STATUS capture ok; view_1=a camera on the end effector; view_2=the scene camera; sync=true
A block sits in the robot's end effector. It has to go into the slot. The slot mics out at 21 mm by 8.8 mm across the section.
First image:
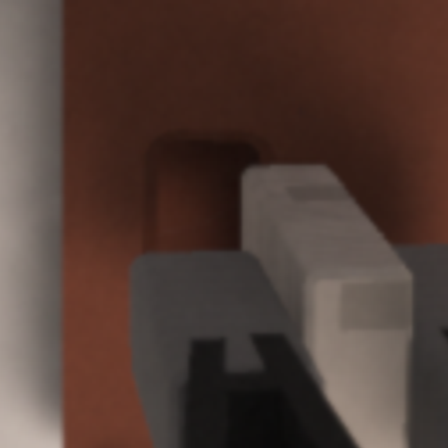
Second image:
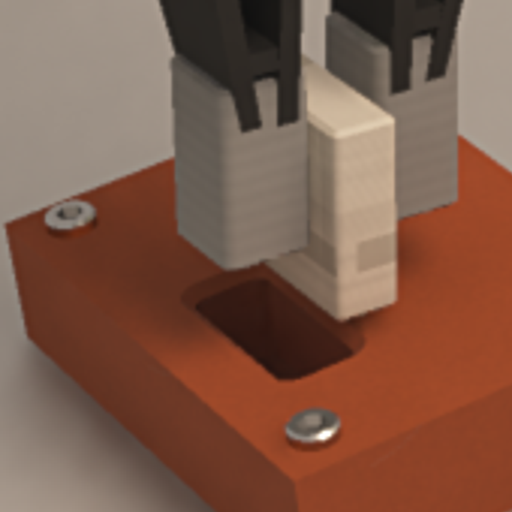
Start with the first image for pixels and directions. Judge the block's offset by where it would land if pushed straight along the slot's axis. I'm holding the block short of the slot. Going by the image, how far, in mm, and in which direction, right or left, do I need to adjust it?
6.1 mm, left

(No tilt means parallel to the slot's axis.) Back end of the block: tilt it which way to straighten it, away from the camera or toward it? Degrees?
Toward the camera, 2°

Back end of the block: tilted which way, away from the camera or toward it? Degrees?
Away from the camera, 2°

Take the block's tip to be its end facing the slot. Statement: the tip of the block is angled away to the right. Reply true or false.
false

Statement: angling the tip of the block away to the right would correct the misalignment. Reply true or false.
true

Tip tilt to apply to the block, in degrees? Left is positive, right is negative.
-7°
